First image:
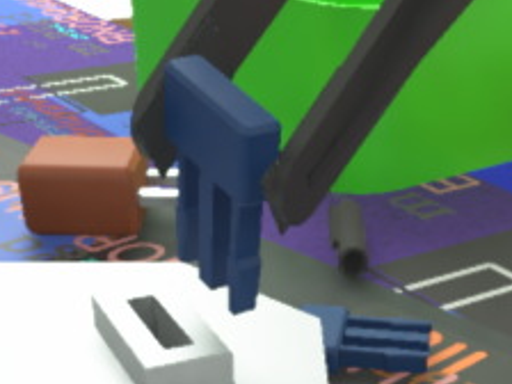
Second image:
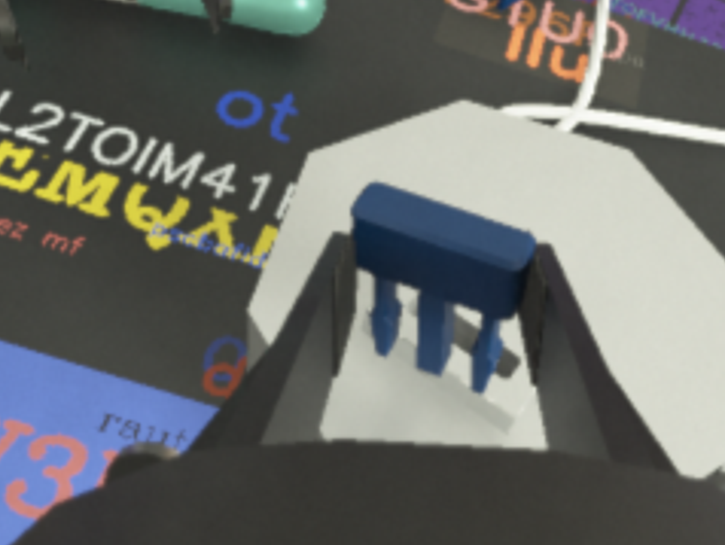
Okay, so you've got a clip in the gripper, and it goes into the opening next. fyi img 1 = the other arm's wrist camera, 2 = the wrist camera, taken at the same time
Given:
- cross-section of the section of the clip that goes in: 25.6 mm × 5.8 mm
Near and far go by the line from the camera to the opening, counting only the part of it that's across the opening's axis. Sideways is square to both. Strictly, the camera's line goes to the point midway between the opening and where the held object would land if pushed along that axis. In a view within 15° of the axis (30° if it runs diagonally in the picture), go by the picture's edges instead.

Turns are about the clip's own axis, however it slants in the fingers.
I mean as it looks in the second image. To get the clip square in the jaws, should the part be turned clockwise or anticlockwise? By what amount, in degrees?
21.4° anticlockwise
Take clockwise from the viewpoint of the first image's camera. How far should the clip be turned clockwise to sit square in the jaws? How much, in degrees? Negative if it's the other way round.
-21.4
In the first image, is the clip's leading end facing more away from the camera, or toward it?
away
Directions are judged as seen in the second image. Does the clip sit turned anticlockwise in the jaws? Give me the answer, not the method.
no
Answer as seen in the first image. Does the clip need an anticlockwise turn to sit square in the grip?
yes
